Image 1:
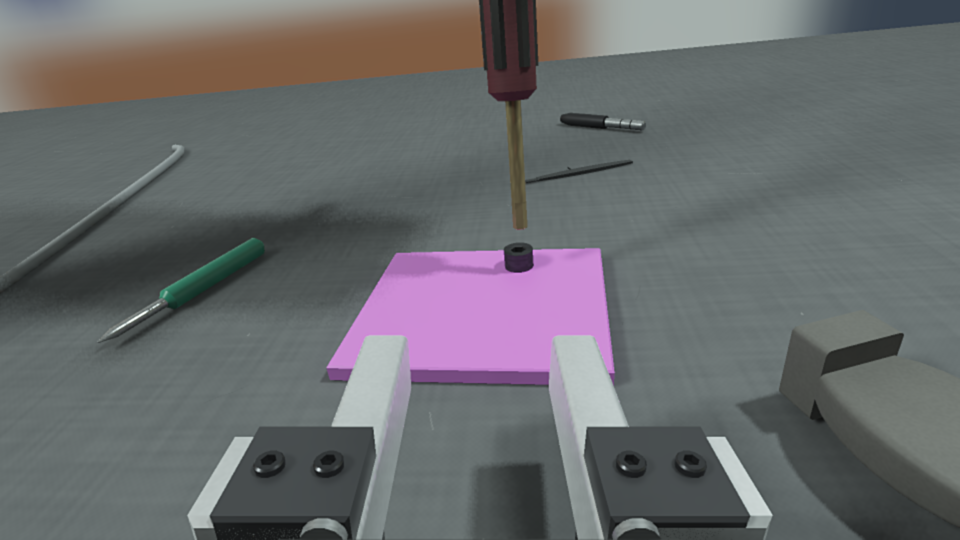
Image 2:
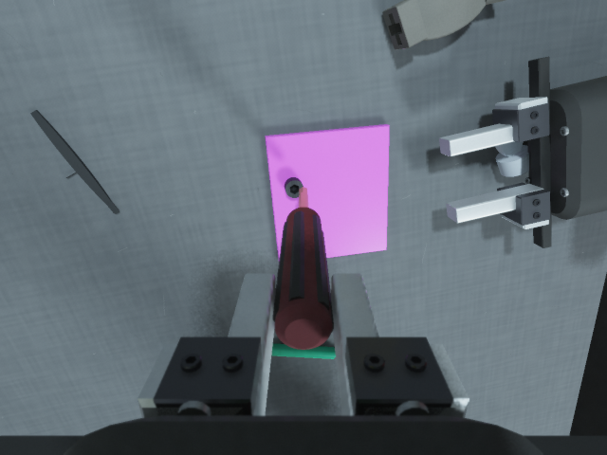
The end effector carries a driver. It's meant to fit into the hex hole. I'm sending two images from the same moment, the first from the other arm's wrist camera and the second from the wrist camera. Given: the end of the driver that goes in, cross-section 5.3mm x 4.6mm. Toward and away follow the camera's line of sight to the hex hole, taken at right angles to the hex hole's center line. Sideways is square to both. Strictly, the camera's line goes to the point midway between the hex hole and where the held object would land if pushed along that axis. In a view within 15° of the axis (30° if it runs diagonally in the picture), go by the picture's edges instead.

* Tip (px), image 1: [520, 228]
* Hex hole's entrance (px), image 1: [518, 248]
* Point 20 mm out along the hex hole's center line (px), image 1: [514, 199]
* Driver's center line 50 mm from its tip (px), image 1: [511, 82]
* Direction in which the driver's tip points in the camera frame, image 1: [0.08, 0.94, 0.34]
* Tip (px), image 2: [303, 190]
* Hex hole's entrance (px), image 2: [294, 189]
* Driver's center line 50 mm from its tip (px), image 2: [303, 225]
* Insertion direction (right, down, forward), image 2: [-0.15, -0.39, 0.91]
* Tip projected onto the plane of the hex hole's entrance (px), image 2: [300, 185]
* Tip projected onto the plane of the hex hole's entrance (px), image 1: [522, 253]
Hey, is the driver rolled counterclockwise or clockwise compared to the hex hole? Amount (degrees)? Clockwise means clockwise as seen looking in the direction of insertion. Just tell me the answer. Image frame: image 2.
Counterclockwise, 3°
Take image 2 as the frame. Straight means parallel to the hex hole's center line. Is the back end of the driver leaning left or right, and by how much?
Left, 8°
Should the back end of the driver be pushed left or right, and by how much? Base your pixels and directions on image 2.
Right, 8°
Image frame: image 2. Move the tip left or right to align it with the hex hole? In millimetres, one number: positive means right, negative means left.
-4
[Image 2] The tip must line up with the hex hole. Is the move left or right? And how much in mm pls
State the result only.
Left, 4 mm
